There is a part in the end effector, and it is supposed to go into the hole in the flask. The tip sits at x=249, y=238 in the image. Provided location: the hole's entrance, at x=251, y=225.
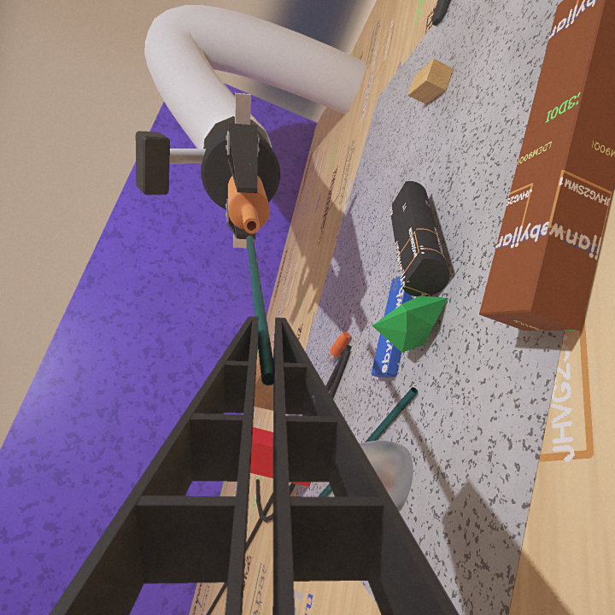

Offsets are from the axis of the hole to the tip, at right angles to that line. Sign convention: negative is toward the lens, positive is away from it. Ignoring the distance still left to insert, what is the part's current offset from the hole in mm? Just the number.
2.4

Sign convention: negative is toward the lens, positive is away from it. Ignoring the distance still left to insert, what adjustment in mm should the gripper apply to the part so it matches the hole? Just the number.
-2.4

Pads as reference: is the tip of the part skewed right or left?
Left

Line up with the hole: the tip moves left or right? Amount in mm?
2.1 mm right

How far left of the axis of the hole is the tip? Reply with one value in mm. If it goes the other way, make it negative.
+2.1

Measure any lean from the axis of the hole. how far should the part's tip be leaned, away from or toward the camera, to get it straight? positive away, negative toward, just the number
-4.5°

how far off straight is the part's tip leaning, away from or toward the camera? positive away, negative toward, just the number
+4.5°
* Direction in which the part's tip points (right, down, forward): [-0.15, -0.38, 0.91]
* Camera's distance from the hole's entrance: 28.4 cm
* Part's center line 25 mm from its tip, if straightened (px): x=252, y=254
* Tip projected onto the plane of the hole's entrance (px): x=248, y=230
